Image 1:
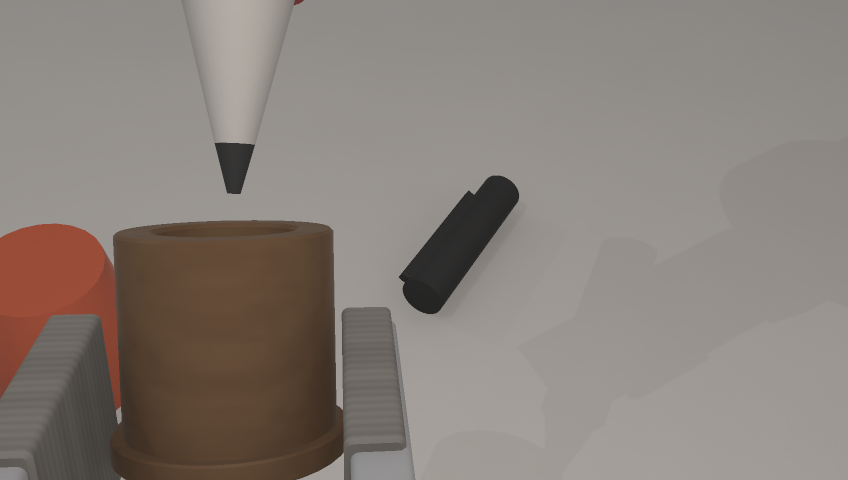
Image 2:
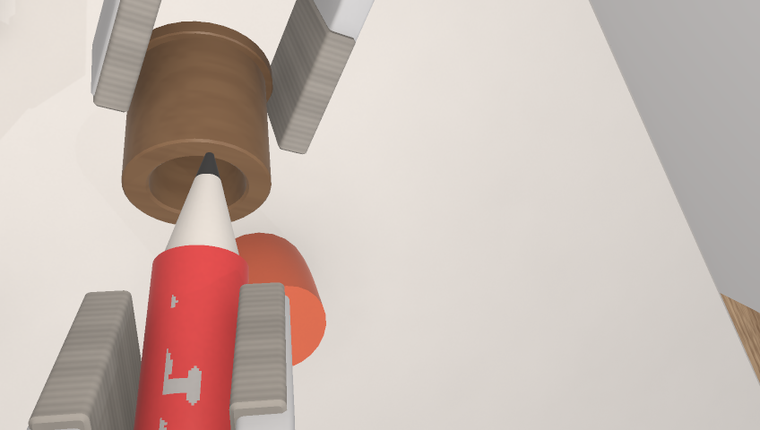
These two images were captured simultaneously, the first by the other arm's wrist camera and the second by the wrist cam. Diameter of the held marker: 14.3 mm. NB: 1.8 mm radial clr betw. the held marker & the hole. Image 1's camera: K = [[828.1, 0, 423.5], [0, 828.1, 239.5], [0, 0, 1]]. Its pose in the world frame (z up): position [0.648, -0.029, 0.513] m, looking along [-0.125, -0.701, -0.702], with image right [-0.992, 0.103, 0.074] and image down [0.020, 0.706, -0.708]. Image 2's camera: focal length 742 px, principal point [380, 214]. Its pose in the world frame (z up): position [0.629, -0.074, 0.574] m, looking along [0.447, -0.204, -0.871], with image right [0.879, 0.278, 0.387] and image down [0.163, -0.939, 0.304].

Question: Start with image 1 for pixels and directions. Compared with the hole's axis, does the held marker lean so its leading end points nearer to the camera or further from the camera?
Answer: nearer

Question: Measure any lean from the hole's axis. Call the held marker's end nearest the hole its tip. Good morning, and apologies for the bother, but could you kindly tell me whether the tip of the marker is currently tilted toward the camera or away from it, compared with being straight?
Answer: Toward

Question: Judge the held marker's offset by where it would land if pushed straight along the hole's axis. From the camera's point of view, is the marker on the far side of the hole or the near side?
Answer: The near side

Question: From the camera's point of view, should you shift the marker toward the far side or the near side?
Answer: The far side
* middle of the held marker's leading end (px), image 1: [233, 193]
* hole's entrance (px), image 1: [226, 229]
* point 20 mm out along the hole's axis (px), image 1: [220, 70]
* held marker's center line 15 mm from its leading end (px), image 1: [236, 54]
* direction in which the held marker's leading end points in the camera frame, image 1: [-0.03, 1.00, 0.05]
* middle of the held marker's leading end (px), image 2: [209, 154]
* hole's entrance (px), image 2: [198, 187]
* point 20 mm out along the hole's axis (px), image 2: [197, 280]
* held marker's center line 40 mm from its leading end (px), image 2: [192, 386]
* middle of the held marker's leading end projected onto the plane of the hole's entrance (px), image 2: [209, 130]
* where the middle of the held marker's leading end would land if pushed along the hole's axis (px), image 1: [235, 243]

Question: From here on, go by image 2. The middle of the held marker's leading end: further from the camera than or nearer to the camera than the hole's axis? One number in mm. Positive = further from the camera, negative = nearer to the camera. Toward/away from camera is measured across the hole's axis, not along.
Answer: -16.5

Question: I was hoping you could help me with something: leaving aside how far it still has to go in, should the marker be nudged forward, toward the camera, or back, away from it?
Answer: back
